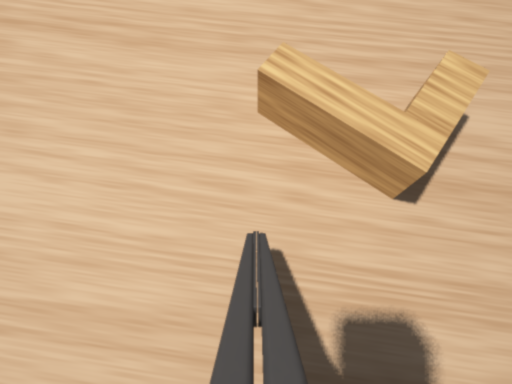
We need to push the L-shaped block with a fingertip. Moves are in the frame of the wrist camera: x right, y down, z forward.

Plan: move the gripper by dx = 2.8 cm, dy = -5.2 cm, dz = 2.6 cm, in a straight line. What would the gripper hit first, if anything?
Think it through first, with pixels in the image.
Path of the gripper's tip: [256, 240] to [316, 121]
Height above the table: 2.2 cm to 1.5 cm
After 5.7 cm, a finger hits the L-shaped block at [319, 125].
Answer: The L-shaped block
